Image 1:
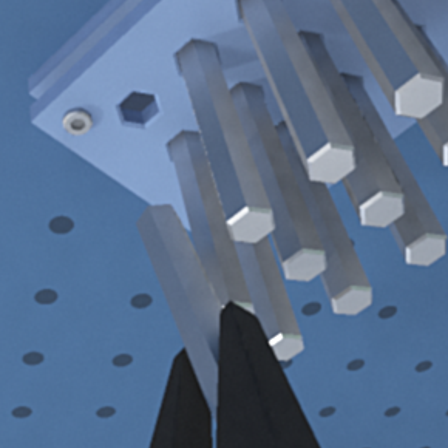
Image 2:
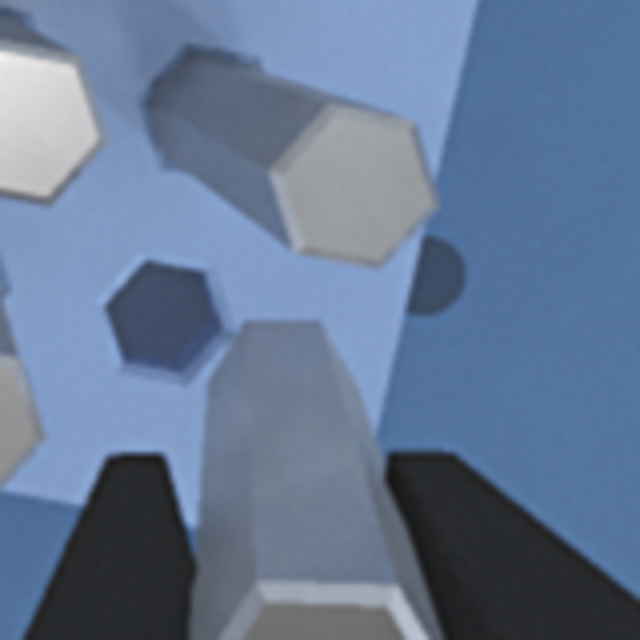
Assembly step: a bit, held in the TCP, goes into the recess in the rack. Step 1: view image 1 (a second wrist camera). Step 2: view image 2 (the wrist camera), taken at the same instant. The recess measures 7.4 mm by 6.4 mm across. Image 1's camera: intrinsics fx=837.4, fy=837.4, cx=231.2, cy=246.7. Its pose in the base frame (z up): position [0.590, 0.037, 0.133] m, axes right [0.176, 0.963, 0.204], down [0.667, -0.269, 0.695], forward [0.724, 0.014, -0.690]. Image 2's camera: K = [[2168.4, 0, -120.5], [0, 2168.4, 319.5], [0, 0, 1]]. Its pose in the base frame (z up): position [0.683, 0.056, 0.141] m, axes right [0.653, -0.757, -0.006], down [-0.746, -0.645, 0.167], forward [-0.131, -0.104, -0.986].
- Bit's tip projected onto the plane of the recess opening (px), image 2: (207, 299)
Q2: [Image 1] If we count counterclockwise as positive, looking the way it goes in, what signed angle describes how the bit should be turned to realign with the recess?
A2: -11.3°
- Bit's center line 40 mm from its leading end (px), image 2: (310, 601)
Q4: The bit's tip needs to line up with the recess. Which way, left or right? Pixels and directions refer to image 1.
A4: Right
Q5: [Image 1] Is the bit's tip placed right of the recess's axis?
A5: No
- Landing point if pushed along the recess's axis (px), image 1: (136, 123)
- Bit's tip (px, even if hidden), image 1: (157, 219)
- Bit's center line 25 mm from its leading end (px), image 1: (204, 327)
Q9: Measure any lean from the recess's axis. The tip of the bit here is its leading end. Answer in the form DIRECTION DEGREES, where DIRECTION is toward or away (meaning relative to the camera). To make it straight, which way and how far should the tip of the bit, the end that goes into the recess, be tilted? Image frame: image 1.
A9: toward 5.2
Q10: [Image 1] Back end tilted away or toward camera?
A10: toward
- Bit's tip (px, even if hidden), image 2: (281, 381)
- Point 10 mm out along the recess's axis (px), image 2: (187, 348)
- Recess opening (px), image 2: (164, 318)
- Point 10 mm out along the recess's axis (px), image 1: (147, 145)
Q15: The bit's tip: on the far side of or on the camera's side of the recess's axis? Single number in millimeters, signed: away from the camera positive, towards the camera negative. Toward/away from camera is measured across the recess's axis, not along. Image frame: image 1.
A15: +3
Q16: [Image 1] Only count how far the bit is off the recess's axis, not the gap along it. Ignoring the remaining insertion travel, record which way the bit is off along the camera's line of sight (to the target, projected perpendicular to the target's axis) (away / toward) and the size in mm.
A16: Away, 3 mm
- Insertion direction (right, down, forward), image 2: [0.01, -0.17, 0.99]
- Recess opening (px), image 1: (139, 110)
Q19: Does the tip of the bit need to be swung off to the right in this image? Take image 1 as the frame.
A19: Yes.
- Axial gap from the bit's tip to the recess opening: 25 mm
